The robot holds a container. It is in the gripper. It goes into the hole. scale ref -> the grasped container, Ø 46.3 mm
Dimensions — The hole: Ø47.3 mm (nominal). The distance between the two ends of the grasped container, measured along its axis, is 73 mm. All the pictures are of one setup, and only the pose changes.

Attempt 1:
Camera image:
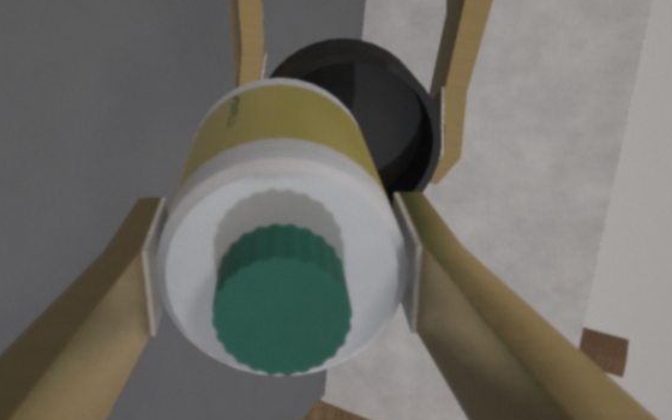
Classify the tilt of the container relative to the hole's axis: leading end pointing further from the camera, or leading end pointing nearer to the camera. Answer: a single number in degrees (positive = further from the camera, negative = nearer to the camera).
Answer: 0.0
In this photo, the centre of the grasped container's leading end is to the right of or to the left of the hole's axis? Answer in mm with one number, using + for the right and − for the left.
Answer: -19.0
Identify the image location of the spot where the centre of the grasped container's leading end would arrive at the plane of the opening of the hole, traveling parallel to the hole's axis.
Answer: (277, 150)
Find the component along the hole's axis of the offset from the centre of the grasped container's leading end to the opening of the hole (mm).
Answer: 7.7

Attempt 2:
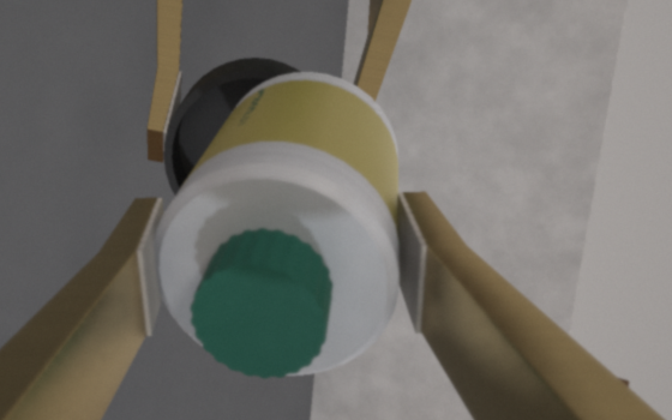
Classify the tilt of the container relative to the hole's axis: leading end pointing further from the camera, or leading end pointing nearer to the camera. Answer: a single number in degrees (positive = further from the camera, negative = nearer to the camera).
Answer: -5.8
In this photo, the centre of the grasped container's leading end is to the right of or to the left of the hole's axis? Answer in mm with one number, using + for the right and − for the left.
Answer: 15.5
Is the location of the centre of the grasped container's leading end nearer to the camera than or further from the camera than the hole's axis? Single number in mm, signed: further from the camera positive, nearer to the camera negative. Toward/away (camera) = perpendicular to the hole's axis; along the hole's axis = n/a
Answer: -5.2
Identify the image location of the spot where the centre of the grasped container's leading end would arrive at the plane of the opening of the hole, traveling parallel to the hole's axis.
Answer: (306, 140)
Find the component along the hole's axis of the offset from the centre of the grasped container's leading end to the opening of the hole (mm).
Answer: 14.2

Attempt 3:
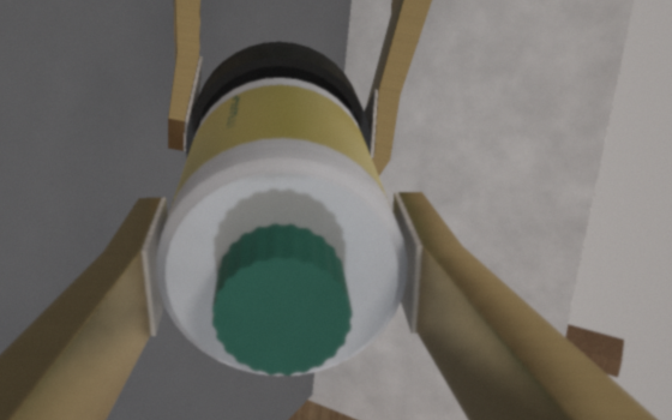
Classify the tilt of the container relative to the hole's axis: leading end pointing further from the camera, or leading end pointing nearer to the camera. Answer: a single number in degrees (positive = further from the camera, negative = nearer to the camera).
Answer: 0.0
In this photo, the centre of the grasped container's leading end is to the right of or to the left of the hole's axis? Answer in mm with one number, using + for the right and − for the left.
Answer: 0.0
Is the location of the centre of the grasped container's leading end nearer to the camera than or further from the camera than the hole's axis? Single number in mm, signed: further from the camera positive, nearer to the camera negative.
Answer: 0.0
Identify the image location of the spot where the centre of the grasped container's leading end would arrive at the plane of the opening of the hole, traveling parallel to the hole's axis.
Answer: (277, 149)
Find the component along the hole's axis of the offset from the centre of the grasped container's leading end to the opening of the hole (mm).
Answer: 8.9

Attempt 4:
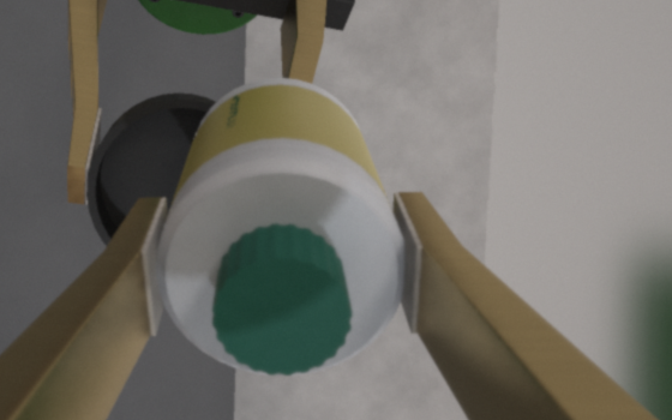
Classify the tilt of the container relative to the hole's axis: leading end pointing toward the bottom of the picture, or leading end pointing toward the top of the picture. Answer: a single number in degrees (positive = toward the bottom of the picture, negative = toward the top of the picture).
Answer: -10.5
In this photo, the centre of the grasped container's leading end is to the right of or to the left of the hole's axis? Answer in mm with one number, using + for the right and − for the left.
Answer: 25.7
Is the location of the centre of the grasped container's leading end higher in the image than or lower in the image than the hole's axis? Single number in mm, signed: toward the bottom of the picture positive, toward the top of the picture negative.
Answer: -10.0
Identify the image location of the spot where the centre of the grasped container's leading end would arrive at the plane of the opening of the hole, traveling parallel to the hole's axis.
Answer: (272, 155)
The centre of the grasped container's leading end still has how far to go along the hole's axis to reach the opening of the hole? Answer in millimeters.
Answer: Hard to tell when looking along the axis: probably 2 to 21 mm. A side view would settle it.

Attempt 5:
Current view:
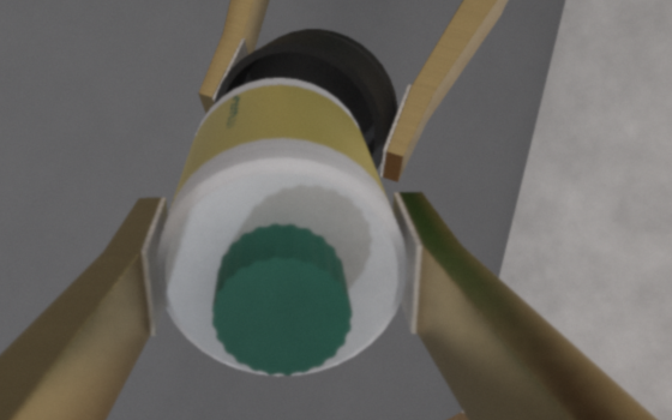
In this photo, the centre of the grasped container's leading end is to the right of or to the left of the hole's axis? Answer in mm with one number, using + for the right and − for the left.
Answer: 1.5
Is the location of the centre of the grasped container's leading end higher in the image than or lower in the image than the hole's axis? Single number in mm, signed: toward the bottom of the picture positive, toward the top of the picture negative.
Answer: 1.8
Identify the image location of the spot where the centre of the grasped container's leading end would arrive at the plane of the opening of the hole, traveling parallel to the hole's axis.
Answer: (298, 139)
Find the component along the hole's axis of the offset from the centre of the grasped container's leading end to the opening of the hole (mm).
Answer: 17.4

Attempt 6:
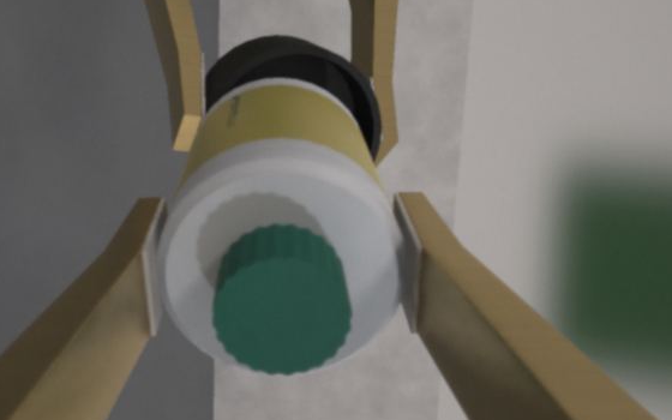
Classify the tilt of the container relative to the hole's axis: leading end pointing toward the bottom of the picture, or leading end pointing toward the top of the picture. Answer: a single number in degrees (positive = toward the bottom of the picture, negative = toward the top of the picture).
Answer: -3.1
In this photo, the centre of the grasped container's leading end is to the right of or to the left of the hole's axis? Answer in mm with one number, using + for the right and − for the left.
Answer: -6.8
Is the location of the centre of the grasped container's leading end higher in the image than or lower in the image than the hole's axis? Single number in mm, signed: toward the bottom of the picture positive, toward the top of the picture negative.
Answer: 3.4
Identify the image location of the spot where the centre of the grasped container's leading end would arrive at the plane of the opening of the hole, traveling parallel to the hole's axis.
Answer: (270, 152)
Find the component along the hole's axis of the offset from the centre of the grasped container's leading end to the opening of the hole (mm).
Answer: 8.0

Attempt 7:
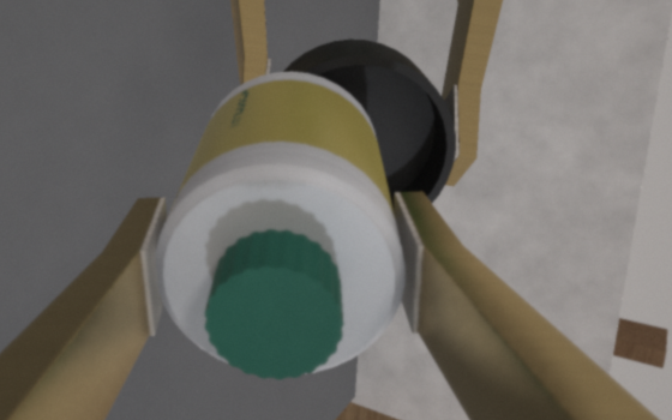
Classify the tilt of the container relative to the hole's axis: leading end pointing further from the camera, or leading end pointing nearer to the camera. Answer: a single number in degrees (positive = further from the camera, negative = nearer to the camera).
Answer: -2.2
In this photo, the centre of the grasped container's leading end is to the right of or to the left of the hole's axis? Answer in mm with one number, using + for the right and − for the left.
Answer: -17.7
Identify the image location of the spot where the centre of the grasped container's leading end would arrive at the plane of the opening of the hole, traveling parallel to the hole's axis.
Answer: (289, 152)
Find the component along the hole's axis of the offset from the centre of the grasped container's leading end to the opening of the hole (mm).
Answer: 1.5

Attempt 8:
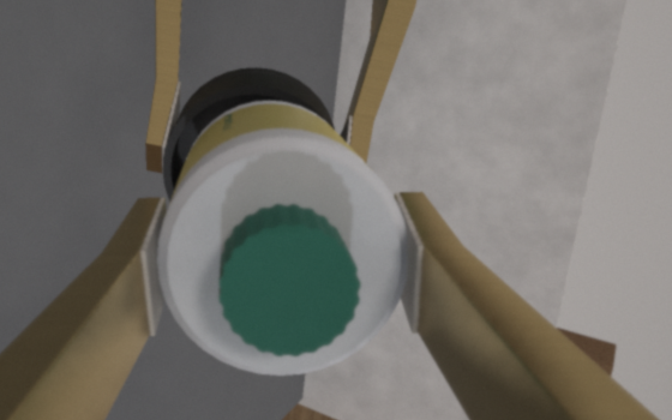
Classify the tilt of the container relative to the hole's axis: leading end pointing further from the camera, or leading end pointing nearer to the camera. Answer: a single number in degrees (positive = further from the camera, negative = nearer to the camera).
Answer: 9.4
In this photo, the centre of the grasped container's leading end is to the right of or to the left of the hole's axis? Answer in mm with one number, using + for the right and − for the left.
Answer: 4.4
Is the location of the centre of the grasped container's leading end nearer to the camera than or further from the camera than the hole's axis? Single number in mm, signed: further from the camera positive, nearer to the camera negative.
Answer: -1.4
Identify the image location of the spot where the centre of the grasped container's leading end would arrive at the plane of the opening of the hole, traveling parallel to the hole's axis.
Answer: (268, 170)
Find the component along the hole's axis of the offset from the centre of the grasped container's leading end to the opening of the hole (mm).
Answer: 10.5
